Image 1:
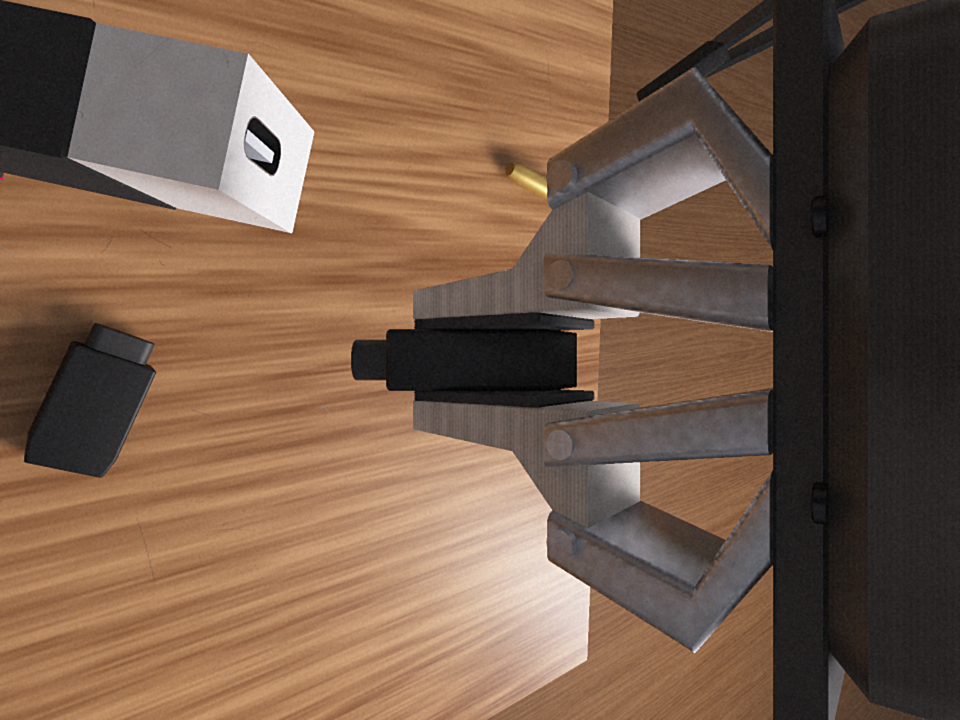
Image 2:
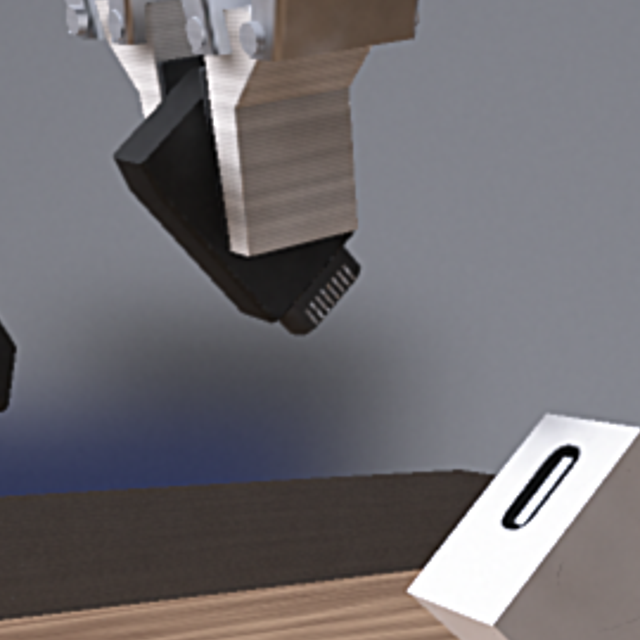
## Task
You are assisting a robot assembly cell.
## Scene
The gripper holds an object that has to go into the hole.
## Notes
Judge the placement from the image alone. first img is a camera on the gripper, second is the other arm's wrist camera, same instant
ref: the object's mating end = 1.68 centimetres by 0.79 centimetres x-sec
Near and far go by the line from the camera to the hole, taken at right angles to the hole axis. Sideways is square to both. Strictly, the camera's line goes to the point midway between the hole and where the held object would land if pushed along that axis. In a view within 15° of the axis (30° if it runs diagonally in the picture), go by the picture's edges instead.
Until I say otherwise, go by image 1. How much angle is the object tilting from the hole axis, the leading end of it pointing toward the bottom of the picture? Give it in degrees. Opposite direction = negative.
12
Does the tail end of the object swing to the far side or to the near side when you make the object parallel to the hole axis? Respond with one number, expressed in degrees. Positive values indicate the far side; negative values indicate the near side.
-2
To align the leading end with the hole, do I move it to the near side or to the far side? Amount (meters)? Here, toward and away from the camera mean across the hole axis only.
0.0125 m to the far side
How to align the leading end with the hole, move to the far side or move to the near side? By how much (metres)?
0.0125 m to the far side
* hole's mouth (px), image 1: (263, 147)
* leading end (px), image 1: (361, 360)
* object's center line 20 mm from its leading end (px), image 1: (459, 360)
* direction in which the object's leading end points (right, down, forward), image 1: [-1.00, 0.00, 0.04]
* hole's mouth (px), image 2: (540, 487)
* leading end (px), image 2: (324, 299)
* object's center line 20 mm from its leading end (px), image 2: (255, 217)
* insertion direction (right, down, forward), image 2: [0.61, 0.62, 0.49]
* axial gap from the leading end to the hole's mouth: 0.0335 m
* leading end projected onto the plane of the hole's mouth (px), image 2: (448, 426)
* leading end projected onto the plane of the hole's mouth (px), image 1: (205, 324)
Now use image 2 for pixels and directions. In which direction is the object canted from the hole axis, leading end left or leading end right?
left
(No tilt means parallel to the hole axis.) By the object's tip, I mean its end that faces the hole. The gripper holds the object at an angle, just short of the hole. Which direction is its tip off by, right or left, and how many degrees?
Left, 3 degrees
